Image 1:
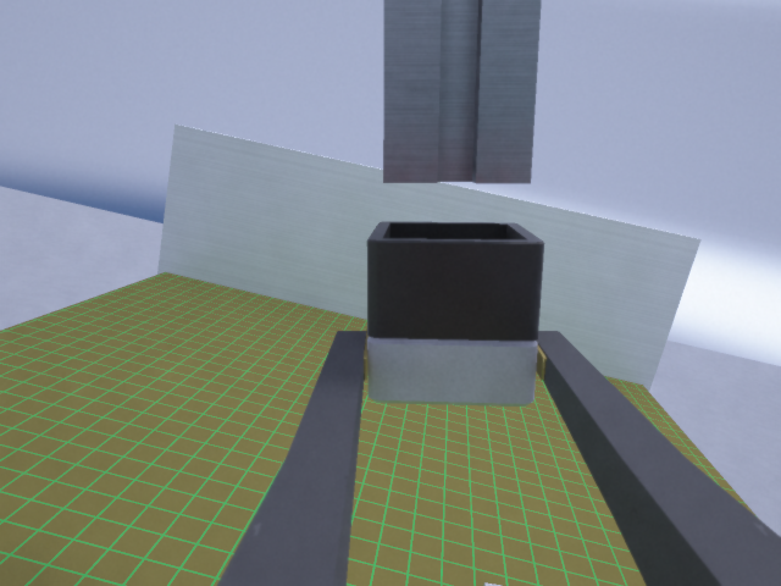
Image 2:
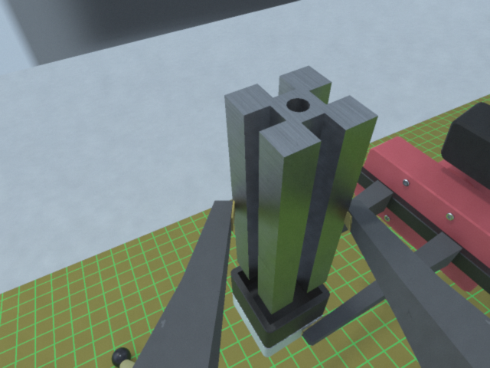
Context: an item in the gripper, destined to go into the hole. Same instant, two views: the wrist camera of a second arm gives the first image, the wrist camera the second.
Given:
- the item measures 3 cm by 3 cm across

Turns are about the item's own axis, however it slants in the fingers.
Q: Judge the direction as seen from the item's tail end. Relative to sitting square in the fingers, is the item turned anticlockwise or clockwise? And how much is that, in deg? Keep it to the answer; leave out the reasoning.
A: anticlockwise, 31°
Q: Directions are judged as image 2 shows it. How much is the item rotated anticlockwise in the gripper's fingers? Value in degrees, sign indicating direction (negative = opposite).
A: 31
